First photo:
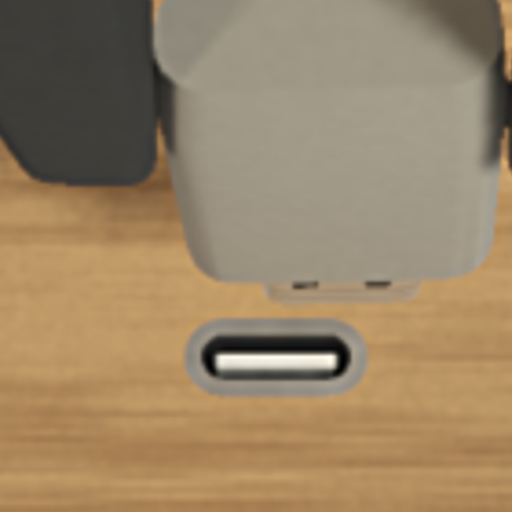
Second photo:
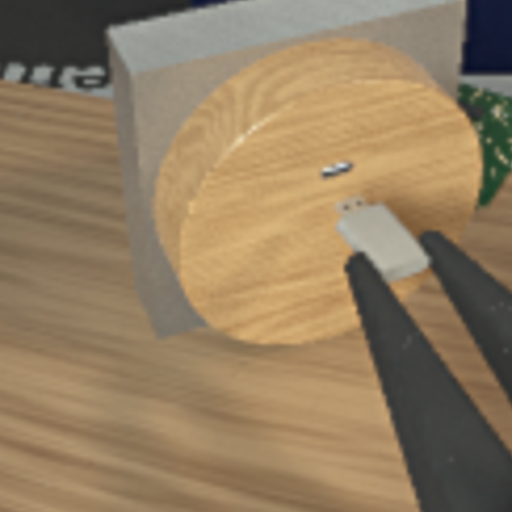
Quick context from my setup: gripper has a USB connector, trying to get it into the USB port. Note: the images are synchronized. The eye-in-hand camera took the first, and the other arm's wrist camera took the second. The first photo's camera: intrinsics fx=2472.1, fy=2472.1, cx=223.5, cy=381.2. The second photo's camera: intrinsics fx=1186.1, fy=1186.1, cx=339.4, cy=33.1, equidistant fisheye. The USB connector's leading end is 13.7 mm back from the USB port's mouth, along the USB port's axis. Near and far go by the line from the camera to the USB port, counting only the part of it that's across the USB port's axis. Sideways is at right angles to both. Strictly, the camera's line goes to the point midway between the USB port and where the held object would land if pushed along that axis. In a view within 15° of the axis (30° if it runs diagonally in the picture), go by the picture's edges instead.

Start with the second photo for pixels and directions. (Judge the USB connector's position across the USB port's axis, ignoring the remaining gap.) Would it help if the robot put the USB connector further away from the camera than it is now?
Yes
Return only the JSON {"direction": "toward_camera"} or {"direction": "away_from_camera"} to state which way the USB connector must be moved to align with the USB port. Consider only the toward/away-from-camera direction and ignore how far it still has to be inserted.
{"direction": "away_from_camera"}
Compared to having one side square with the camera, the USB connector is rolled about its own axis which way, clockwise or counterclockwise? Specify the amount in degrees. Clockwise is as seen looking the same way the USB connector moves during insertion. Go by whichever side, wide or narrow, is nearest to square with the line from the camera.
Hard to tell from this view: somewhere between 57° clockwise and 10° clockwise. I'd look again from closer, or from another side.
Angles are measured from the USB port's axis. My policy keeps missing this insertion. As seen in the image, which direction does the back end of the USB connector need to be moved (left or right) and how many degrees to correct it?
Left, 3 degrees
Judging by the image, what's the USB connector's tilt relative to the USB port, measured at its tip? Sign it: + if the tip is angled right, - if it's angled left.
-3°
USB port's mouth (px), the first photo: (276, 357)
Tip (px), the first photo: (342, 282)
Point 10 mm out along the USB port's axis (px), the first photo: (279, 297)
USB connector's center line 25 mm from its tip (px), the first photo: (330, 78)
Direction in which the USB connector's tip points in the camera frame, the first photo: [0.07, 0.30, 0.95]
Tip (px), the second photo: (347, 201)
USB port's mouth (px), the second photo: (336, 170)
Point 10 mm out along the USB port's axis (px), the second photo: (352, 191)
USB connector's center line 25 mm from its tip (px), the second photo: (395, 258)
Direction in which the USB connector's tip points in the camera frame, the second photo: [-0.48, -0.48, 0.74]
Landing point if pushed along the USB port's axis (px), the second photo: (326, 171)
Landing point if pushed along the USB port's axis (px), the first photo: (331, 365)
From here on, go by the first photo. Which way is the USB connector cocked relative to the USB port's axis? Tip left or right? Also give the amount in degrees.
Right, 4°
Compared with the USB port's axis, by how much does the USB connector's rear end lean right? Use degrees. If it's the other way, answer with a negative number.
-4
